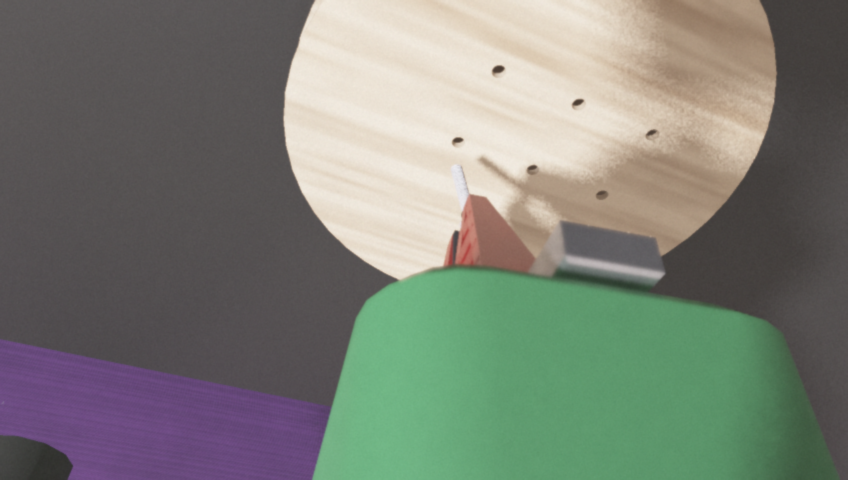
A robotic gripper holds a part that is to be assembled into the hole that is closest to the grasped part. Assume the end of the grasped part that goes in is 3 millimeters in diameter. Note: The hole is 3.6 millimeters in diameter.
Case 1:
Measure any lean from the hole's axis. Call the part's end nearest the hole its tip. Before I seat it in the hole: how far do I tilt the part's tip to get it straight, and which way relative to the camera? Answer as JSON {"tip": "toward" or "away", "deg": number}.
{"tip": "away", "deg": 5}
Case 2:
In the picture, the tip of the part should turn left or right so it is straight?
right
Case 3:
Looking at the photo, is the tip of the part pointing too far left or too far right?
It's pointing too far left.
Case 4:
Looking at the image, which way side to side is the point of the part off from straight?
Left
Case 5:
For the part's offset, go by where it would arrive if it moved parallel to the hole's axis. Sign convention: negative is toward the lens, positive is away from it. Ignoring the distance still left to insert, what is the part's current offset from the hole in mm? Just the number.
-2.0
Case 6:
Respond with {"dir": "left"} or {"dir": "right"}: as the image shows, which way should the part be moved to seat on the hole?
{"dir": "right"}
